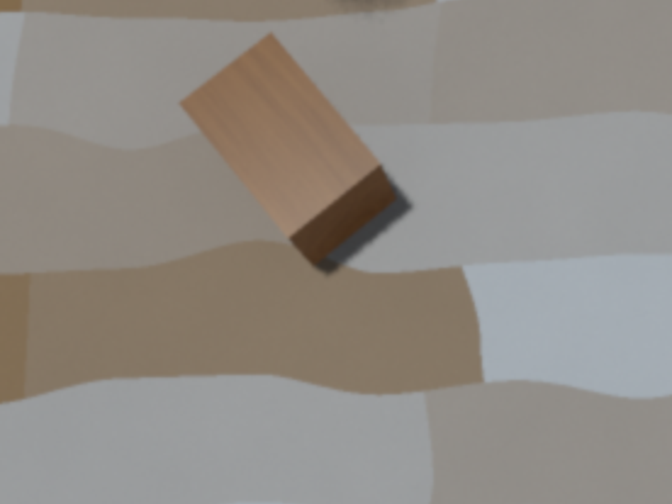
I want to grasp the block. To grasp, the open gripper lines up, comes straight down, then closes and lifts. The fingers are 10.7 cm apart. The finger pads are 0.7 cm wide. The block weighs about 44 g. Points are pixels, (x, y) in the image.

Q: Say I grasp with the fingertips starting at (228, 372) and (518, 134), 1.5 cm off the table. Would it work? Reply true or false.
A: false
